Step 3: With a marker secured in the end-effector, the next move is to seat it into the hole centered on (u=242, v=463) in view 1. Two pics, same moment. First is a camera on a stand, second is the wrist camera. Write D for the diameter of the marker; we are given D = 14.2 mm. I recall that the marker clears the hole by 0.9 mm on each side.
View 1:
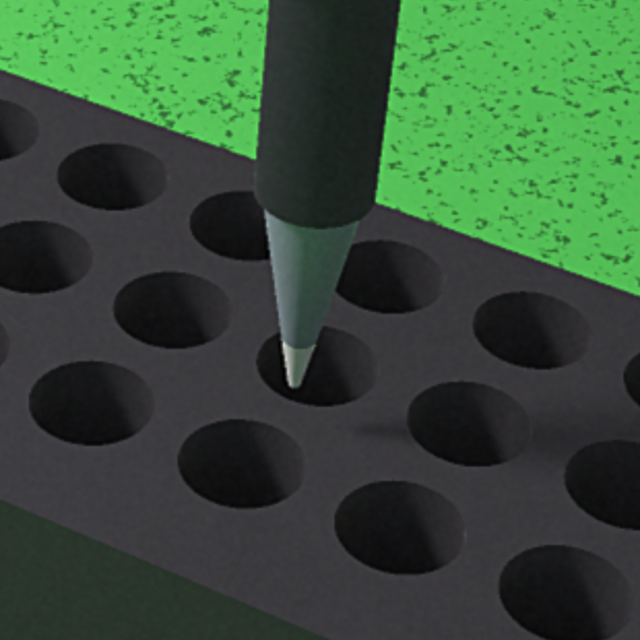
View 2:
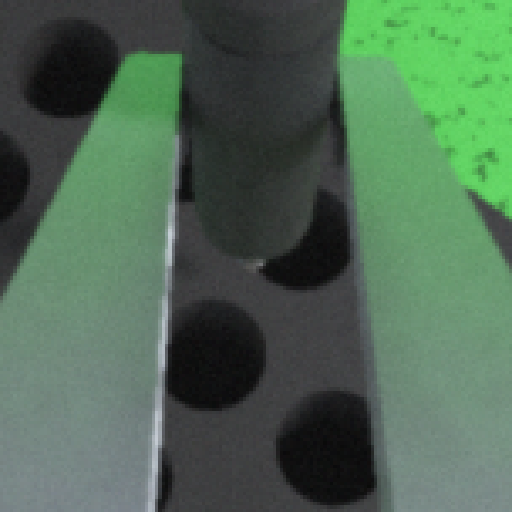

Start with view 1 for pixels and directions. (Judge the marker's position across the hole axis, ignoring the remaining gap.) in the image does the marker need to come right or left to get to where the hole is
left
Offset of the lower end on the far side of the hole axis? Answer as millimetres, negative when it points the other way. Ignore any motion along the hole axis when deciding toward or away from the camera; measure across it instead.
+7.7
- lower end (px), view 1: x=294, y=383
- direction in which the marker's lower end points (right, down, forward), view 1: [-0.05, 0.75, 0.66]
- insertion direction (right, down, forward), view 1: [-0.05, 0.75, 0.66]
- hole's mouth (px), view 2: x=300, y=236
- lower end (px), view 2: x=251, y=265
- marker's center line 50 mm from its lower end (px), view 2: x=256, y=152
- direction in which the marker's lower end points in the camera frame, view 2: [-0.02, 0.34, 0.94]
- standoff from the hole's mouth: 7.0 mm
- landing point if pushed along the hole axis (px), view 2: x=250, y=278
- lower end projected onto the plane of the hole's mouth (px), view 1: x=290, y=425
